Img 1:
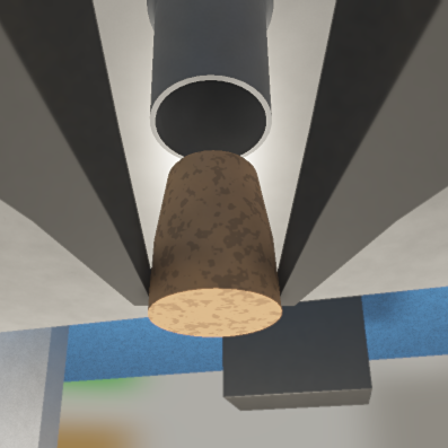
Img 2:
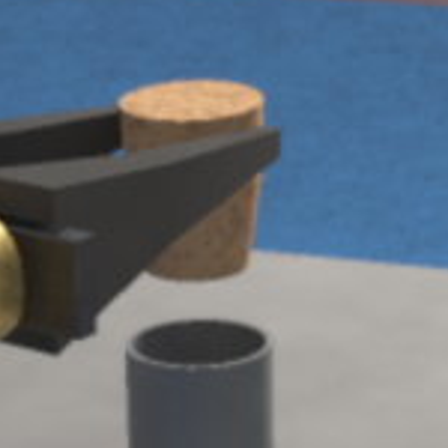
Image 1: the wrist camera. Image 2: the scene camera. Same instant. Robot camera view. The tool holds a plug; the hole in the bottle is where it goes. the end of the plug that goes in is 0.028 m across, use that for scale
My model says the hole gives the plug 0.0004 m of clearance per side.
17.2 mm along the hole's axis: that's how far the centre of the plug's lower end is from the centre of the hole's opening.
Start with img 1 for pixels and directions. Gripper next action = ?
It's lined up and straight, so push it straight in.
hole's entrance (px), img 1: (210, 125)
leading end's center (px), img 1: (212, 181)
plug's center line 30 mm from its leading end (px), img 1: (214, 291)
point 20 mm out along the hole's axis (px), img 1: (211, 190)
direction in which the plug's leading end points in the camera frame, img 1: [-0.01, -0.94, 0.34]
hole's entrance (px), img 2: (198, 342)
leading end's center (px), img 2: (195, 265)
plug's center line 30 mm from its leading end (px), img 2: (192, 127)
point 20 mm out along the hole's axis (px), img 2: (196, 253)
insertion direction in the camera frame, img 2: [0.05, 0.91, 0.41]
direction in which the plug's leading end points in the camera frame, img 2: [0.06, 0.91, 0.41]
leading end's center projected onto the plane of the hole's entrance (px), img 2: (197, 342)
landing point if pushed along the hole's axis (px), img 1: (212, 125)

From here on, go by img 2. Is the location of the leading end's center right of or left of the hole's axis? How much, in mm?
0 mm
